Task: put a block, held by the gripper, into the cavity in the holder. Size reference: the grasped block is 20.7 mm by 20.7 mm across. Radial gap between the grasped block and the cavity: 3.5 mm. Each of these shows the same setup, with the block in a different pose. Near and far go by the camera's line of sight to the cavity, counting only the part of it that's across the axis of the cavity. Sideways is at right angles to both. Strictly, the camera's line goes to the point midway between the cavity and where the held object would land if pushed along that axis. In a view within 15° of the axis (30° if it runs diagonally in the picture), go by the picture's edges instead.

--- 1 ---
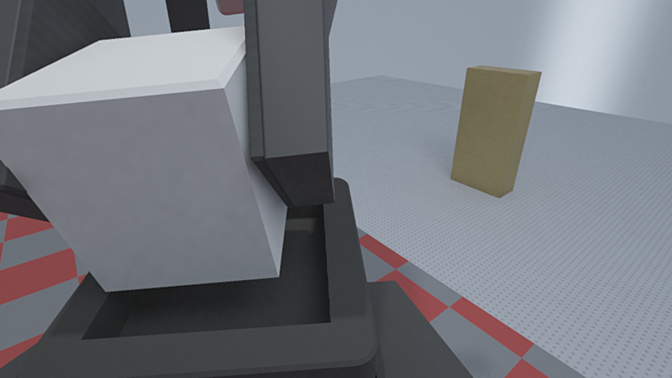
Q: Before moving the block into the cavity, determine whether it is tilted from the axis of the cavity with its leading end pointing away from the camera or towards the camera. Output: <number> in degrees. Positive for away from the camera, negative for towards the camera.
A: 2.2
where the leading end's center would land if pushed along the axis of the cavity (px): [219, 243]
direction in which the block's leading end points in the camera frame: [0.09, 0.80, 0.60]
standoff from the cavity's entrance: 3.1 mm

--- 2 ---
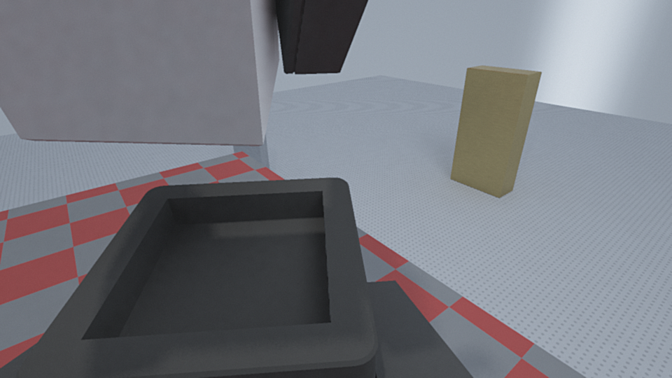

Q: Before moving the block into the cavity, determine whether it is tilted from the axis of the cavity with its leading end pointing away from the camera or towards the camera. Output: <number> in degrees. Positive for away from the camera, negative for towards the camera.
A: 9.5
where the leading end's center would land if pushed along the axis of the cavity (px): [219, 244]
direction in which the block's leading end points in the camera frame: [-0.06, 0.75, 0.66]
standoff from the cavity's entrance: 22.3 mm
